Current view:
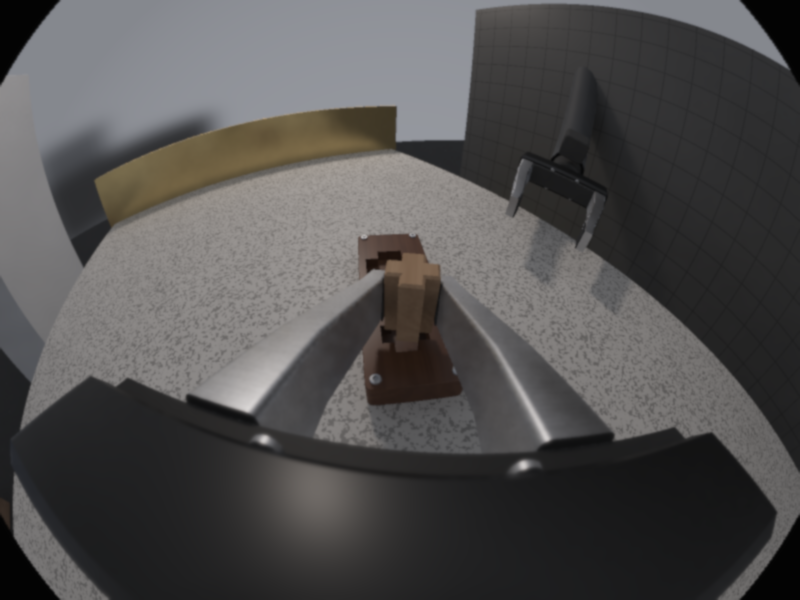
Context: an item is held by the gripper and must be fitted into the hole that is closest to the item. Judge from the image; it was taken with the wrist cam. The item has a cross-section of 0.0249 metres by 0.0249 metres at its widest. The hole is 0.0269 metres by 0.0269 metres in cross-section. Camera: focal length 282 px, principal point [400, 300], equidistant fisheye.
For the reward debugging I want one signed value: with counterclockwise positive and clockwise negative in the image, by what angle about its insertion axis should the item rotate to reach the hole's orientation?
12.6°
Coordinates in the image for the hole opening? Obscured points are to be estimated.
[404, 332]
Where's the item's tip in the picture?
[408, 324]
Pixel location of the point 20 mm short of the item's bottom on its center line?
[410, 298]
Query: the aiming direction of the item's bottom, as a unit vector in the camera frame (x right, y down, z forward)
[-0.03, 0.71, 0.70]
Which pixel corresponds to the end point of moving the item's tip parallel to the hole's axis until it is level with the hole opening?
[407, 333]
